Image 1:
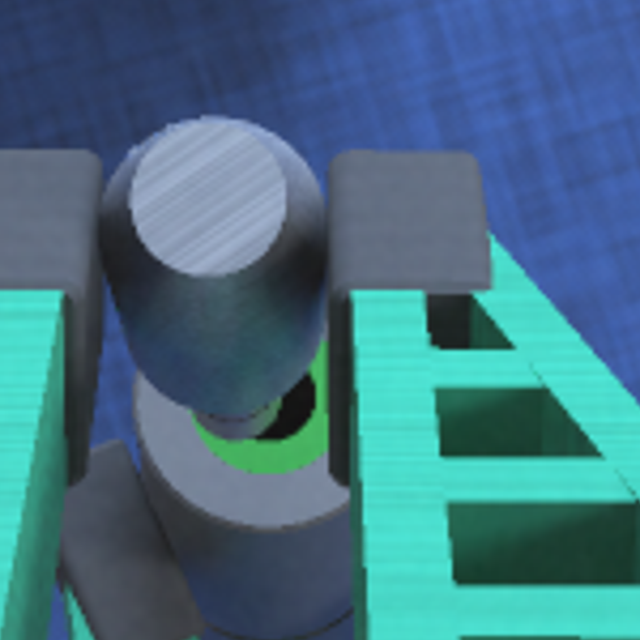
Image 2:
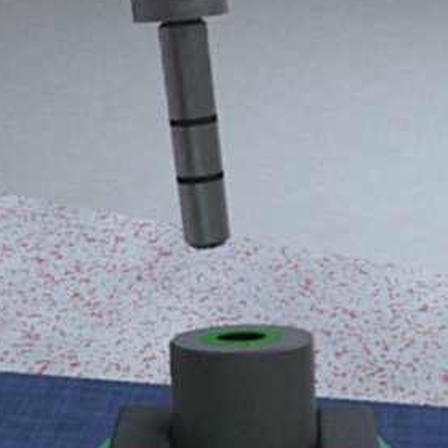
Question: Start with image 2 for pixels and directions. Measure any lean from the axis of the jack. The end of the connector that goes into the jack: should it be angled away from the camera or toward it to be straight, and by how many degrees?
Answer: Toward the camera, 7°

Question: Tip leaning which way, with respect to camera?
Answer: Away from the camera.

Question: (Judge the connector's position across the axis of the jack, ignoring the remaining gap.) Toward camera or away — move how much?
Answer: 3 mm away from the camera.

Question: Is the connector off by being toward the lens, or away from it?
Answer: Toward the lens, 3 mm.

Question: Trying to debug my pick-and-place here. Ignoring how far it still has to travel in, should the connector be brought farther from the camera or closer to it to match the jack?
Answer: Farther

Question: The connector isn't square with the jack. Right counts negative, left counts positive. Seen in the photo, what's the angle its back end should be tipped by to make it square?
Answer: -4°

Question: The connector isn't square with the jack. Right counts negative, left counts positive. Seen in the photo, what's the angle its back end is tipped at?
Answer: 4°

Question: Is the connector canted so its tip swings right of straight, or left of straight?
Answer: Right

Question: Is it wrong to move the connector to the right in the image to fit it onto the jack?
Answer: No

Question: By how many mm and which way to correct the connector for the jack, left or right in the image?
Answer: 4 mm right
